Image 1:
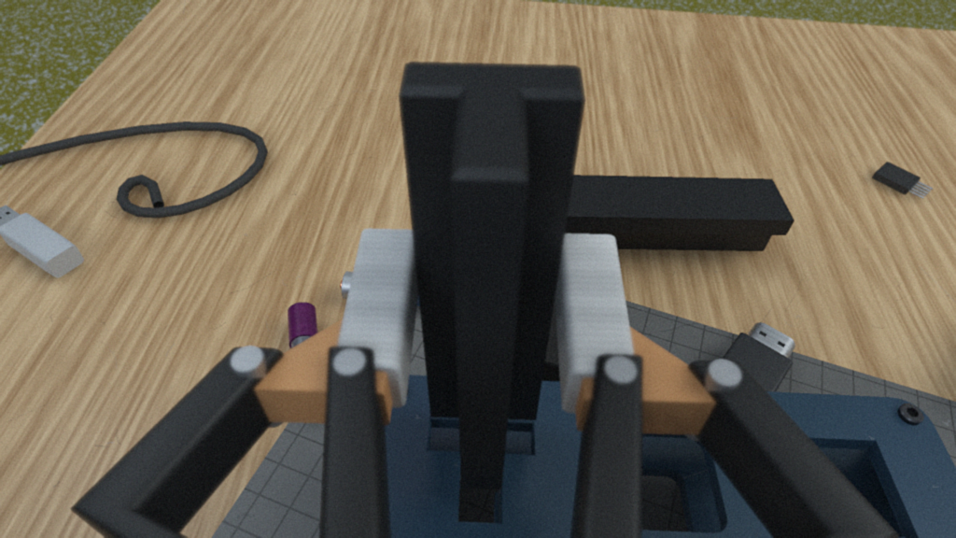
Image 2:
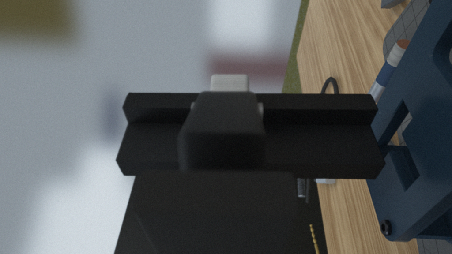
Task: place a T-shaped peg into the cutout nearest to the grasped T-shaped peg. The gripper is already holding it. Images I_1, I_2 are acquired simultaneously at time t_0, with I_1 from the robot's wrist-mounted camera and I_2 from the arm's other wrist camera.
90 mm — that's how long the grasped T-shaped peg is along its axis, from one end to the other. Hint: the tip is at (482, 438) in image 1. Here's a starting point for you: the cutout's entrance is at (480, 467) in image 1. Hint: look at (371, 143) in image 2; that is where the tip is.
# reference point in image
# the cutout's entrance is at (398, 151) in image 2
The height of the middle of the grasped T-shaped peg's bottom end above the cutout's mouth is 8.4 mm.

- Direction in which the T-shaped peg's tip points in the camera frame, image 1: [-0.01, 0.67, 0.74]
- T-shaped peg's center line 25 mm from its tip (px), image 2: (302, 142)
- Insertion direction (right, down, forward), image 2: [1.00, 0.05, -0.02]
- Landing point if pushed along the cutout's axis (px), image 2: (395, 144)
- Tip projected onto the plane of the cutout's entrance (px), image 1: (481, 454)
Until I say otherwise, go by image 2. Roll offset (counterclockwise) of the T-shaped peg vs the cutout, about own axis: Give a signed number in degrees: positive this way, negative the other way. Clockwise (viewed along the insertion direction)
0
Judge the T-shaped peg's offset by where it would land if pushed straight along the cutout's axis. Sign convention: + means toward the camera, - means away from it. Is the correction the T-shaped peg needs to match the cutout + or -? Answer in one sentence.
The correction is +.
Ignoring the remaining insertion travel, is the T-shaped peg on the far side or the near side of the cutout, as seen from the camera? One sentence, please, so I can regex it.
It is on the far side.
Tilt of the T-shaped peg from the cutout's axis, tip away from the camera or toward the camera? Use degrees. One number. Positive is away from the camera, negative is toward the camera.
-1
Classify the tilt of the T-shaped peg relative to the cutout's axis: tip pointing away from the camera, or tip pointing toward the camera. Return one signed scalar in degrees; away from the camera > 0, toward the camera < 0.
-1
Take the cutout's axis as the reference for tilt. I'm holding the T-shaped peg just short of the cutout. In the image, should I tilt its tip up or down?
Down
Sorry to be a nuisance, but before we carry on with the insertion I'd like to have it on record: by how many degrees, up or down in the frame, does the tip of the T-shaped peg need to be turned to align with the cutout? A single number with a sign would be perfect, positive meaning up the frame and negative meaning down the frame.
-2°
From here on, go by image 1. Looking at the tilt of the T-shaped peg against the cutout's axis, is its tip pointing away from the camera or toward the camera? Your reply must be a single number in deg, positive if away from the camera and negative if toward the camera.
1
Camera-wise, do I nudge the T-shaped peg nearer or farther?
nearer
